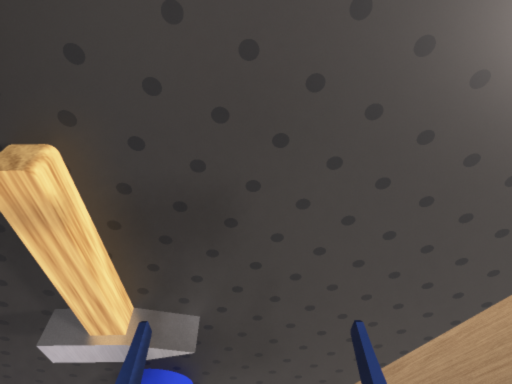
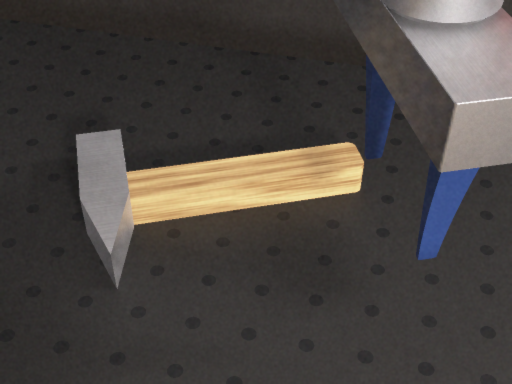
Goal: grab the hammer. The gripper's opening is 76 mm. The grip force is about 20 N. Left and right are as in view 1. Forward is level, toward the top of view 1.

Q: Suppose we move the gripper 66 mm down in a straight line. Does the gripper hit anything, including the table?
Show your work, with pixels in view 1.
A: Path of the gripper's tip: (251, 325) to (251, 206)
Height above the table: 87 mm to 21 mm
Nothing is in the way.
Answer: No
